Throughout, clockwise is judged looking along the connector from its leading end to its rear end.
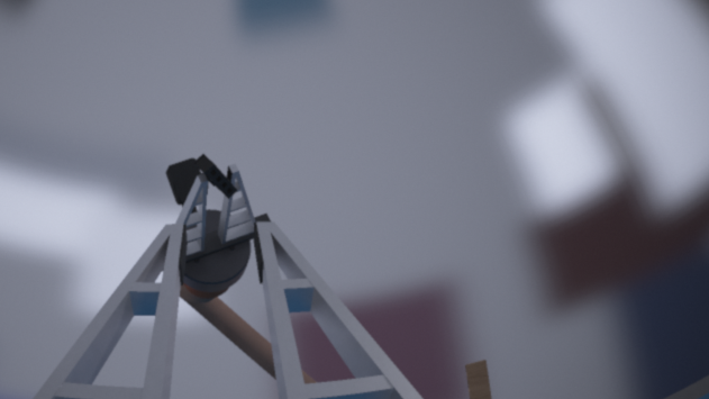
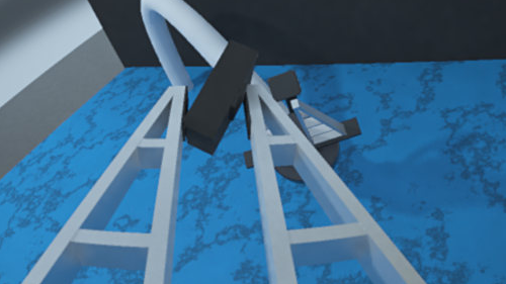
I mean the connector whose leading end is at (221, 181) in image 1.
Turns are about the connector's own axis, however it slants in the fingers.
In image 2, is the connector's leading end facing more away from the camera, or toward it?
Away
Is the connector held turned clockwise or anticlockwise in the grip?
Anticlockwise
